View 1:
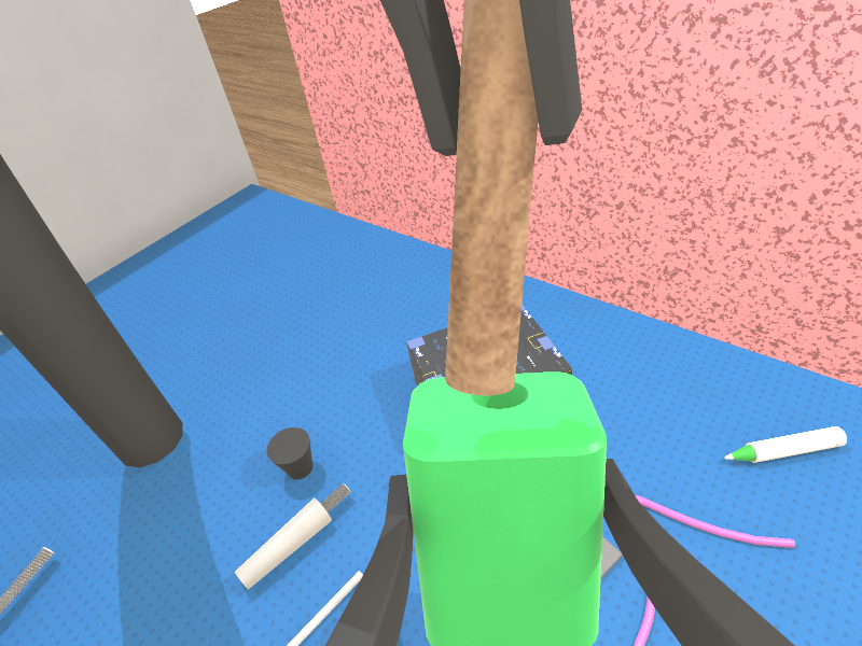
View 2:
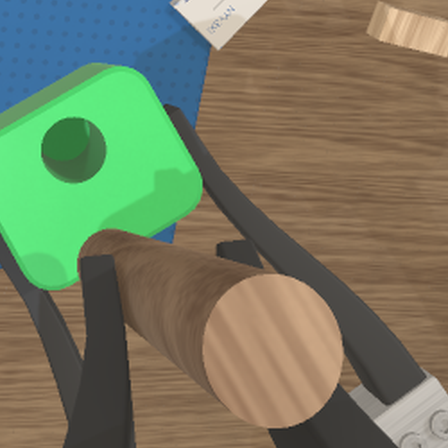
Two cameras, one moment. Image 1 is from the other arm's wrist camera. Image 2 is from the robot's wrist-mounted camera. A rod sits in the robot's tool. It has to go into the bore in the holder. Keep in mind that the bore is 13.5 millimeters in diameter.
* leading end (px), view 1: (479, 381)
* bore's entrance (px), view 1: (499, 393)
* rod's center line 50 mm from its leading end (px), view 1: (499, 98)
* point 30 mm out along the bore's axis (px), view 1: (494, 270)
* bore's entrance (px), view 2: (73, 150)
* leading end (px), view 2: (111, 264)
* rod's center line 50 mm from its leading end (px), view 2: (172, 296)
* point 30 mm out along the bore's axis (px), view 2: (86, 169)
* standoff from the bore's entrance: 14.3 mm
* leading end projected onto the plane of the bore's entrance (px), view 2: (103, 248)
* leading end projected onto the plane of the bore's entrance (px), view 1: (483, 444)
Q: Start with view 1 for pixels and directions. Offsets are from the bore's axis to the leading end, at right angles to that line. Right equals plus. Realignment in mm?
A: 4.0 mm
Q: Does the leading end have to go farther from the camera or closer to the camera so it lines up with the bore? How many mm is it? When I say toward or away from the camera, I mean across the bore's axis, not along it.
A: farther, 20.3 mm
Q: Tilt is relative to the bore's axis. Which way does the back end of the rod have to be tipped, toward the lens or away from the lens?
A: Toward the lens
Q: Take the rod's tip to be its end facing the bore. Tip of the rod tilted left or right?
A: Left
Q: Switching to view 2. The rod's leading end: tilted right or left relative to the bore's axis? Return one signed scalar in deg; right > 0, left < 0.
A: -3.0
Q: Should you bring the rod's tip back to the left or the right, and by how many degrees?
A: The right, 3.0°
